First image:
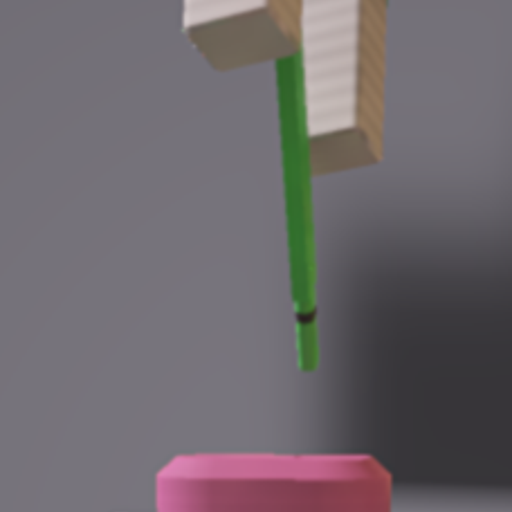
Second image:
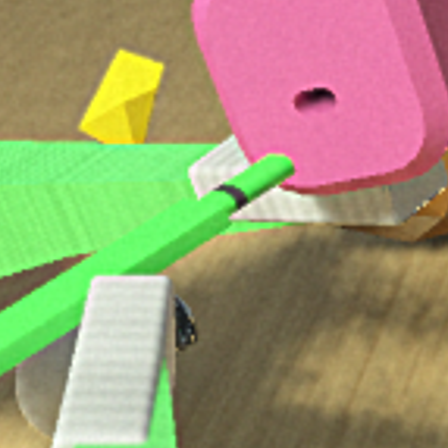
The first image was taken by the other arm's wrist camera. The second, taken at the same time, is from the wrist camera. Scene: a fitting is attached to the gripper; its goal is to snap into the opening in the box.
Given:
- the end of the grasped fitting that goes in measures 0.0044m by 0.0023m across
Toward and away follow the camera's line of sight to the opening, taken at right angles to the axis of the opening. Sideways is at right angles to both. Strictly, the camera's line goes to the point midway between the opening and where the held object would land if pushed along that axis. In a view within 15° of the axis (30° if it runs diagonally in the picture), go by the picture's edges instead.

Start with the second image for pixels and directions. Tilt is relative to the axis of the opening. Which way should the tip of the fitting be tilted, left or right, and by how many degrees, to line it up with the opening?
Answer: Left, 16 degrees
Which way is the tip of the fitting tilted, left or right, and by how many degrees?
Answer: Right, 16 degrees
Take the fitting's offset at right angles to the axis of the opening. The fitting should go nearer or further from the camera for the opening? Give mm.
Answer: Nearer, 0.9 mm.
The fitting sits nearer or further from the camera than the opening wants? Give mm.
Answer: Further, 0.9 mm.
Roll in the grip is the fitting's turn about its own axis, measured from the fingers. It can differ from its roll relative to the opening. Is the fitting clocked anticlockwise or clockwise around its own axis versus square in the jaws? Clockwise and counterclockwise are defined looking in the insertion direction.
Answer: Anticlockwise
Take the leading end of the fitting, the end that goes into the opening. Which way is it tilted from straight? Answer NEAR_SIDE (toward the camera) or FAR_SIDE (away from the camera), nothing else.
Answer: NEAR_SIDE
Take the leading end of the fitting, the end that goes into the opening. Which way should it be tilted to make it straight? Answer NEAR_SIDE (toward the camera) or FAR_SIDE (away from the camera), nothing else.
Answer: FAR_SIDE
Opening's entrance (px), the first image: (296, 457)
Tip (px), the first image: (309, 364)
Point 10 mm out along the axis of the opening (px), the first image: (295, 378)
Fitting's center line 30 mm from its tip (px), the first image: (294, 127)
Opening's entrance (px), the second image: (314, 101)
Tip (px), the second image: (282, 164)
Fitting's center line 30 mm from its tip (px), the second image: (51, 311)
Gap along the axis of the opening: 11.8 mm
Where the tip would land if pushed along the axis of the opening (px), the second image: (321, 115)
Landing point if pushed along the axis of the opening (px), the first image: (309, 457)
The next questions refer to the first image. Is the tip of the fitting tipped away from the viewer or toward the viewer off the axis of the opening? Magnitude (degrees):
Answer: Away, 29°
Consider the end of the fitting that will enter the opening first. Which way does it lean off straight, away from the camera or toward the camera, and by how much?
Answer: Away from the camera, 29°
